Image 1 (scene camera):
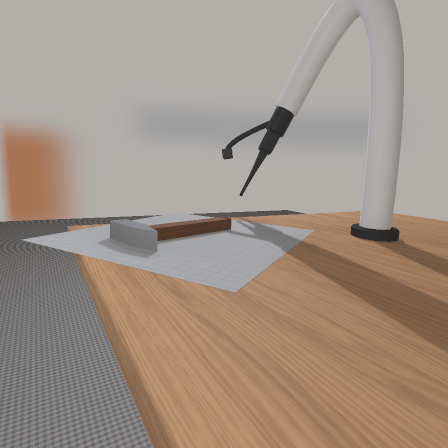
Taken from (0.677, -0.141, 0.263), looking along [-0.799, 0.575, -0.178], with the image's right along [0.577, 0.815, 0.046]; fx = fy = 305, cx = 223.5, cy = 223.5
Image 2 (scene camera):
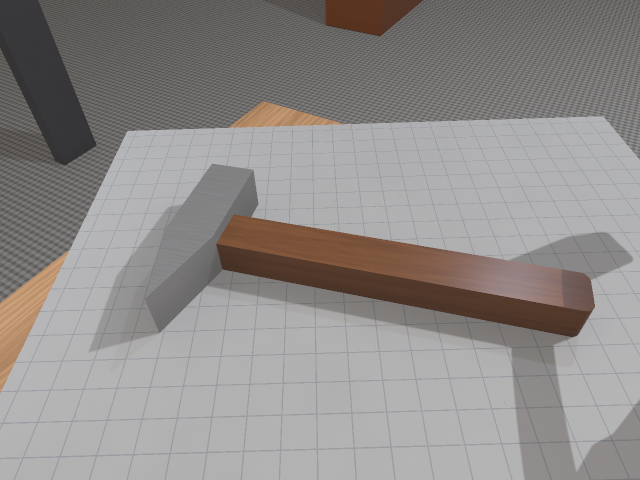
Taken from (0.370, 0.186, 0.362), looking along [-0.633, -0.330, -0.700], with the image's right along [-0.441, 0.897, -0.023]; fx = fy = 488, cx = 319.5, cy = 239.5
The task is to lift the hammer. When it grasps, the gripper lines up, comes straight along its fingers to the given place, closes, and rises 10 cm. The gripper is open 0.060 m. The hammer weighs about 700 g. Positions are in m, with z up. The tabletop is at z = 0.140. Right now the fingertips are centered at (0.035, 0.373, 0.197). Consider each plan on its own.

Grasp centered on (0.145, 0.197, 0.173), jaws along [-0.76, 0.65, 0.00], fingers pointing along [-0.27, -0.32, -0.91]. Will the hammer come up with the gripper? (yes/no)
no

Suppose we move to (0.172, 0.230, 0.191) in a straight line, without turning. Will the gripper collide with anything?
No

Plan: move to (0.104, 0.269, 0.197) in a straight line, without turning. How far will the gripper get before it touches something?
All the way
